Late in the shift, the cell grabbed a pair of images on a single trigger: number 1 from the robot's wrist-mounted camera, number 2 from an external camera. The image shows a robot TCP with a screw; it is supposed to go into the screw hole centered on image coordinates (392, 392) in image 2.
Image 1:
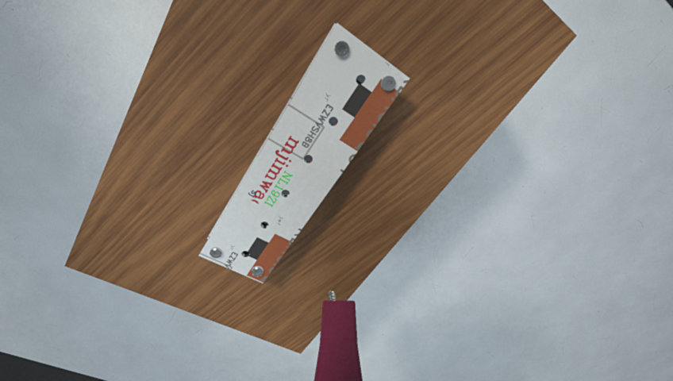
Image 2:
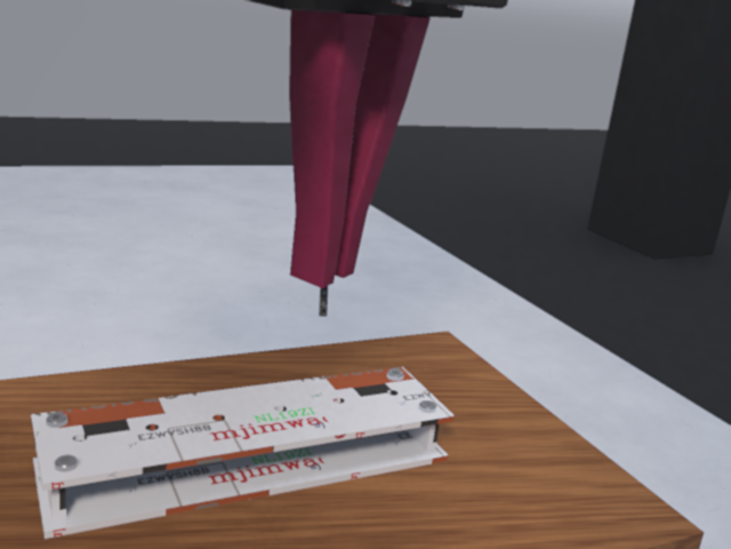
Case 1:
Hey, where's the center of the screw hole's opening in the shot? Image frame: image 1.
(245, 254)
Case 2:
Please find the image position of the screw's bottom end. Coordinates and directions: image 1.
(331, 292)
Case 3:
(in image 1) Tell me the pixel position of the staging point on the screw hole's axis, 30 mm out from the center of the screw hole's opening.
(230, 305)
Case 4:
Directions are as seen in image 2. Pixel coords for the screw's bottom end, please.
(322, 315)
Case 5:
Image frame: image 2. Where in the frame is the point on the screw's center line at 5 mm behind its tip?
(323, 300)
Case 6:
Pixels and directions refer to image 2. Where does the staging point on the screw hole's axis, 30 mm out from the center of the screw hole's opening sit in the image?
(405, 296)
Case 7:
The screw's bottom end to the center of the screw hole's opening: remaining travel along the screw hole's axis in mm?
8 mm
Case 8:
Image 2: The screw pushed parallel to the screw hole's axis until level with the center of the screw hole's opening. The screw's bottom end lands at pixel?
(320, 337)
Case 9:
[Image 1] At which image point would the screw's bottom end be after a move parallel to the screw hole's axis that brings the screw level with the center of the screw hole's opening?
(330, 280)
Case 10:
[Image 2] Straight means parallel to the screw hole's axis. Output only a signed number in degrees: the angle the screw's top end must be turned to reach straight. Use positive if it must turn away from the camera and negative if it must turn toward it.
-6
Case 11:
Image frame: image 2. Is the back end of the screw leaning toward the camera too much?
No
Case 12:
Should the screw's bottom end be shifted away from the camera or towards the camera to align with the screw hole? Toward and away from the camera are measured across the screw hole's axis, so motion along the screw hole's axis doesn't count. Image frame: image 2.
towards
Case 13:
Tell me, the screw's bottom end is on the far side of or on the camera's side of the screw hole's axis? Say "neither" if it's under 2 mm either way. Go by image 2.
far side
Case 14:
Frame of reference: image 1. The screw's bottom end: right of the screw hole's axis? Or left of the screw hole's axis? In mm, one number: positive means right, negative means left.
39
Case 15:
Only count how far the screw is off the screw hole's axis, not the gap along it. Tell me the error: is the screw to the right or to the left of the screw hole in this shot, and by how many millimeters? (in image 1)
To the right, 39 millimeters
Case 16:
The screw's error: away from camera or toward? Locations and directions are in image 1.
Away from the camera.
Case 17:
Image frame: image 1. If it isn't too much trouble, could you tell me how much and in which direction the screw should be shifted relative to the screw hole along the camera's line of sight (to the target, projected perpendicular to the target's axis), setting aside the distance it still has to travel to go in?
12 mm toward the camera
